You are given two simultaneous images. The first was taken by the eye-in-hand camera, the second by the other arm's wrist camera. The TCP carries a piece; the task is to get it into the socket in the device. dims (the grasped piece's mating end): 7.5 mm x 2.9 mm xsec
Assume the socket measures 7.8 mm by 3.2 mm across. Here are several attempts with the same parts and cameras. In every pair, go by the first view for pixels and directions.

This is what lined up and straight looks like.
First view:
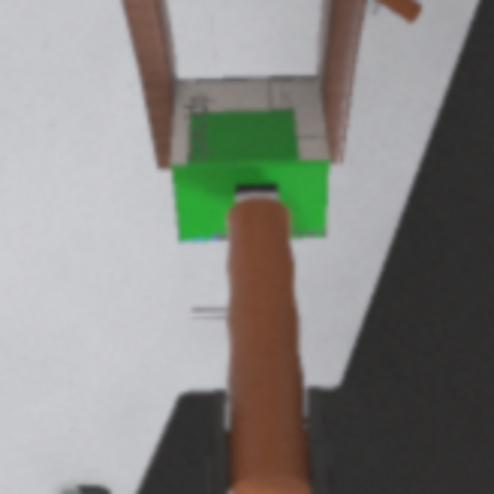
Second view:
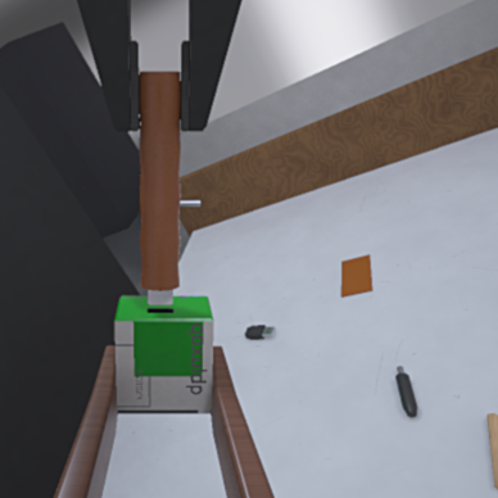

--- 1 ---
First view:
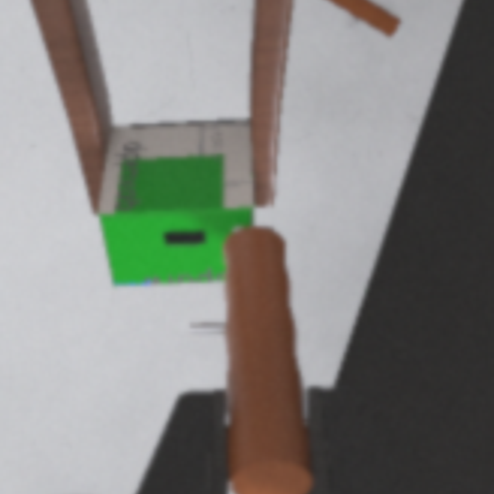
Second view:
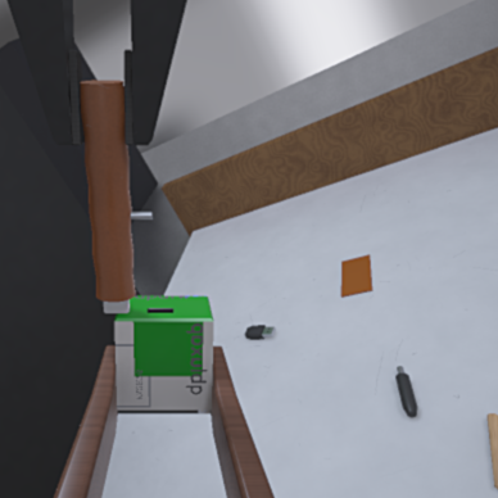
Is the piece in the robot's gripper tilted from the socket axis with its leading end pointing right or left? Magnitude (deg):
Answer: left, 0.4°

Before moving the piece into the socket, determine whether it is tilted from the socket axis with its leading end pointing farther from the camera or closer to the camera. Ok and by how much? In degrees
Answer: farther, 8.0°

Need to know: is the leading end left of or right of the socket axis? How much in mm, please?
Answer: right, 13.1 mm

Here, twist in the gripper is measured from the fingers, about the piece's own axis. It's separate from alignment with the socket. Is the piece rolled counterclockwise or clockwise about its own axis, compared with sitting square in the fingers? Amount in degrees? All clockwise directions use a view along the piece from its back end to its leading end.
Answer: counterclockwise, 0.1°

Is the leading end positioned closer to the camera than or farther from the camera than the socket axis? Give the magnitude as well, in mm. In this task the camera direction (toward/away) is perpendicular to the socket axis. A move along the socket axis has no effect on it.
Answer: closer, 1.7 mm

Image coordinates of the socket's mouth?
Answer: (184, 237)

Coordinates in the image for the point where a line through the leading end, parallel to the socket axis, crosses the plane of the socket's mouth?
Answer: (253, 231)

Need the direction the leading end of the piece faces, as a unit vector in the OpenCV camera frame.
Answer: [-0.03, -0.62, 0.78]

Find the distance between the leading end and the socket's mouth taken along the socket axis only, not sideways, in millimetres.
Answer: 0.4 mm

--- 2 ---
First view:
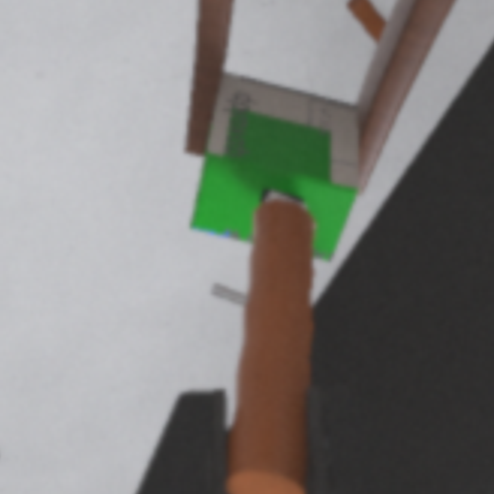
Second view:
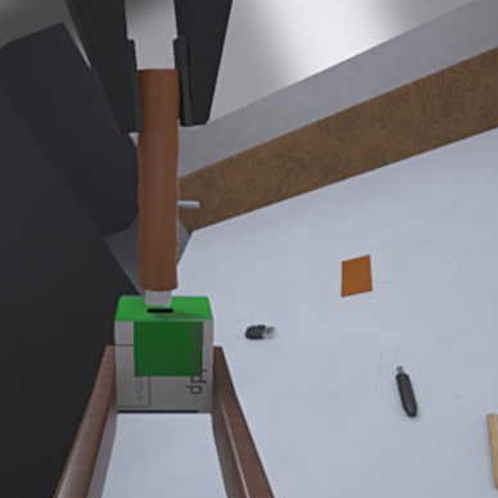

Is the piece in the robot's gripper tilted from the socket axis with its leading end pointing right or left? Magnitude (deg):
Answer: 0.0°

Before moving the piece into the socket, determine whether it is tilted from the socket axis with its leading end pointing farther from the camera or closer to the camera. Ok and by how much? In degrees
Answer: 0.0°

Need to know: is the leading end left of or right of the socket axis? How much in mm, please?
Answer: right, 0.8 mm

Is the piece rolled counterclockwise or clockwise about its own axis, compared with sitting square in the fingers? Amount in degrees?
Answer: clockwise, 25.3°

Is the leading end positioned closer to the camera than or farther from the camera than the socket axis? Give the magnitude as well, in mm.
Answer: closer, 1.5 mm

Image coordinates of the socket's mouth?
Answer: (281, 200)

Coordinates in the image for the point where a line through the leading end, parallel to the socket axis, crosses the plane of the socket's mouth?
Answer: (286, 194)

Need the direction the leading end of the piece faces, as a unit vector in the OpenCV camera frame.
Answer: [0.07, -0.71, 0.70]

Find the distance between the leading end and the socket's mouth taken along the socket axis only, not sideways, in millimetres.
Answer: 3.1 mm

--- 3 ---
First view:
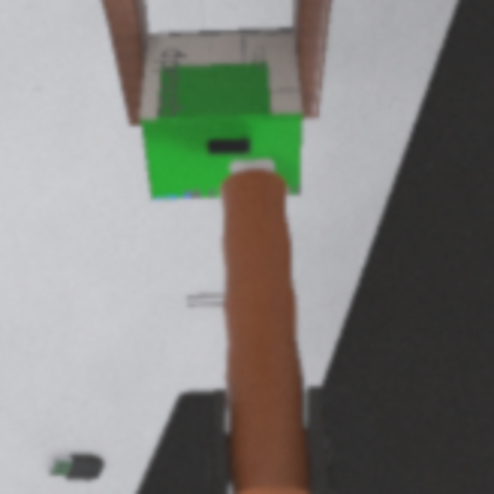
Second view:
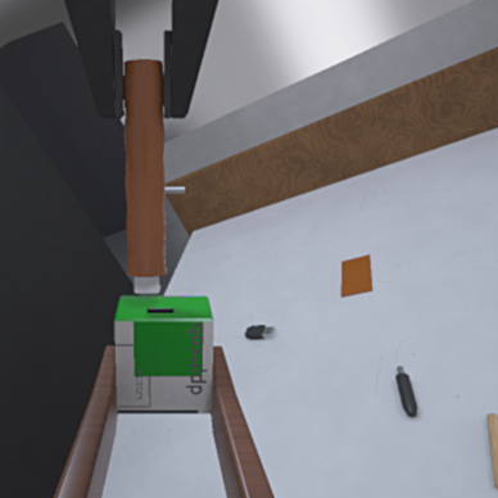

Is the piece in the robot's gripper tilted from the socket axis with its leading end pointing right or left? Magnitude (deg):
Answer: left, 0.7°

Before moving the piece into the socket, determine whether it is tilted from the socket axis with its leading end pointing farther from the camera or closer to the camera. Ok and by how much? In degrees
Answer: closer, 6.4°

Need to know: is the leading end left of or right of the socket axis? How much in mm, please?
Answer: right, 4.0 mm

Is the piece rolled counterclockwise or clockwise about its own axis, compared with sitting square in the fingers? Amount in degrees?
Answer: clockwise, 0.1°

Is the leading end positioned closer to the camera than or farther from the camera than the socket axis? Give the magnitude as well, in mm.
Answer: farther, 0.2 mm

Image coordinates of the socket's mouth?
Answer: (229, 146)

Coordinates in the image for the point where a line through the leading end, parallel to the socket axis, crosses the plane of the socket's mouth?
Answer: (251, 147)

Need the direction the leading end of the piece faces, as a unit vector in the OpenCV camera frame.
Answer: [-0.04, -0.81, 0.58]

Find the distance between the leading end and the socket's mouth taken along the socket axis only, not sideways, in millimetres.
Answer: 6.0 mm

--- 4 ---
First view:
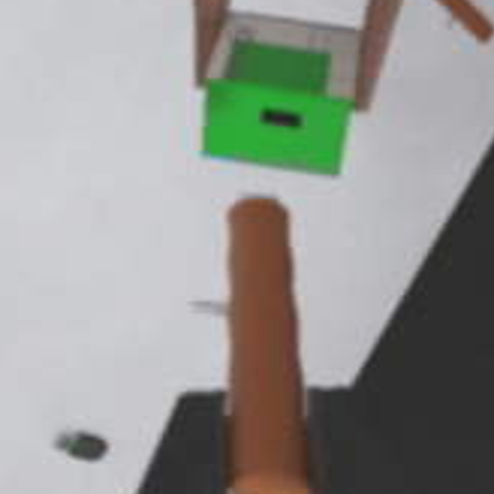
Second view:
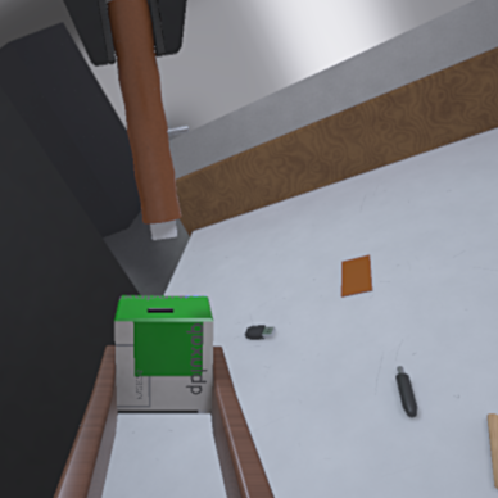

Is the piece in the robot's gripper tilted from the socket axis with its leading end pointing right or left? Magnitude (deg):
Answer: left, 9.0°

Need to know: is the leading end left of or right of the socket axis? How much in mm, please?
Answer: left, 1.0 mm

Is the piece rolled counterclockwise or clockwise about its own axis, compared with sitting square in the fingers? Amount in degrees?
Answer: clockwise, 8.0°

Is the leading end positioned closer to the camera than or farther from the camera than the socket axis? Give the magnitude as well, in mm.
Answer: farther, 4.6 mm

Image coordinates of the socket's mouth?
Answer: (281, 118)

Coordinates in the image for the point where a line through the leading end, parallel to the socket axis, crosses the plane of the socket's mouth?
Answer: (271, 137)

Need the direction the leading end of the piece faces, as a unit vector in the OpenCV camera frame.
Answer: [-0.02, -0.72, 0.69]

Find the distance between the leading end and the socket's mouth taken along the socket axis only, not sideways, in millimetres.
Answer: 21.9 mm

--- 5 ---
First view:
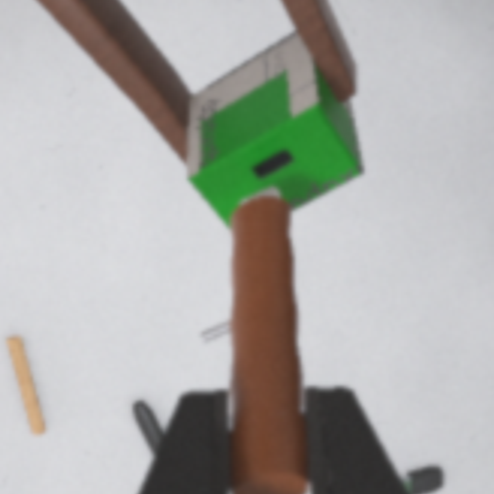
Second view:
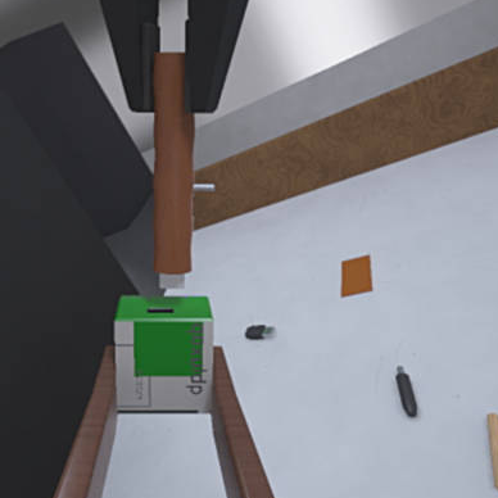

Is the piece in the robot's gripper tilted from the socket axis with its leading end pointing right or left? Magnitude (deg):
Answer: right, 0.5°

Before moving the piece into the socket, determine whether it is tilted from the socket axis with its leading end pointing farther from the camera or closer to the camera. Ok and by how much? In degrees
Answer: farther, 0.1°

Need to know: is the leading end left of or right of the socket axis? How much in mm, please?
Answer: left, 2.7 mm

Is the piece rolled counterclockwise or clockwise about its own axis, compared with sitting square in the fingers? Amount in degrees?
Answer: counterclockwise, 28.1°

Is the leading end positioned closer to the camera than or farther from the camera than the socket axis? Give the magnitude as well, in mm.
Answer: farther, 2.6 mm

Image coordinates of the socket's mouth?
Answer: (272, 164)

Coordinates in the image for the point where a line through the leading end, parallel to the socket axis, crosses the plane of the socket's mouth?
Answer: (259, 176)

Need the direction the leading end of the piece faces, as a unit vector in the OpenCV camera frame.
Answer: [-0.01, -0.72, 0.69]

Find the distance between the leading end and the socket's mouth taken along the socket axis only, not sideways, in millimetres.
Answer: 7.3 mm
